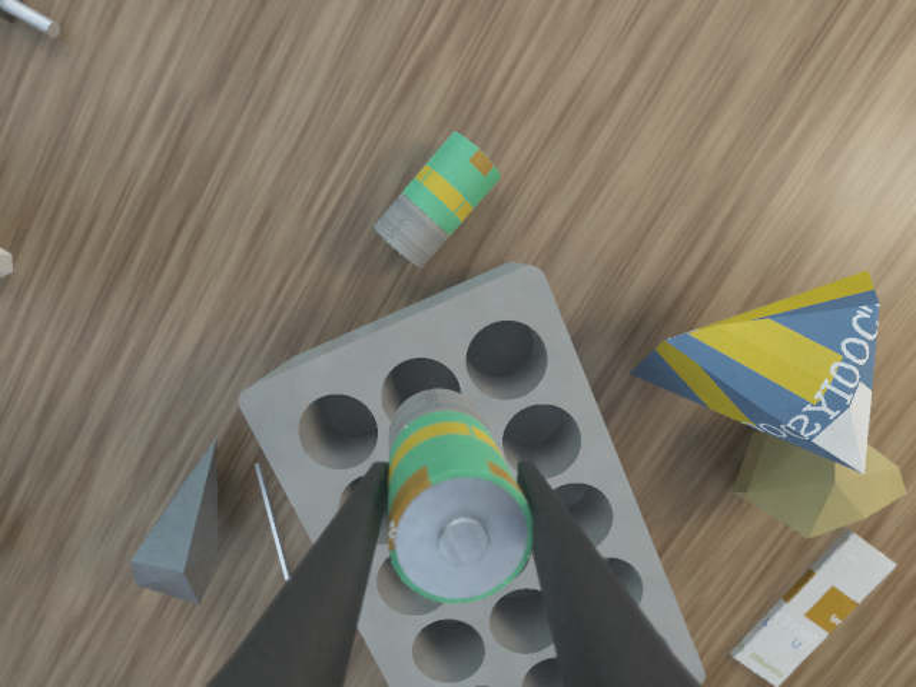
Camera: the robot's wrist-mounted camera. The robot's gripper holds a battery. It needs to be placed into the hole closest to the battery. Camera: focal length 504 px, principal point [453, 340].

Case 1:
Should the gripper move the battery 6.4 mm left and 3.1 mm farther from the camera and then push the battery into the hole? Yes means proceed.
No. Tilt the battery's back end 7° left, pivoting on its tip. Then make that move, and push it straight in.
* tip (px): [436, 434]
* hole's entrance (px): [421, 397]
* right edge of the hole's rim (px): [461, 403]
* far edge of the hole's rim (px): [415, 434]
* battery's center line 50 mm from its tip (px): [462, 539]
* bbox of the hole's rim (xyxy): [381, 357, 461, 435]
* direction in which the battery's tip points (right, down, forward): [-0.12, -0.19, 0.97]
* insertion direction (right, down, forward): [0.00, -0.18, 0.98]
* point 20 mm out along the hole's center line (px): [417, 415]
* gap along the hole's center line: 42.0 mm
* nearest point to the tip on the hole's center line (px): [411, 441]
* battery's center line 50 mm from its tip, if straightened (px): [427, 537]
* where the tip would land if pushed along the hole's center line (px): [440, 391]
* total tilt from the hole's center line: 7°
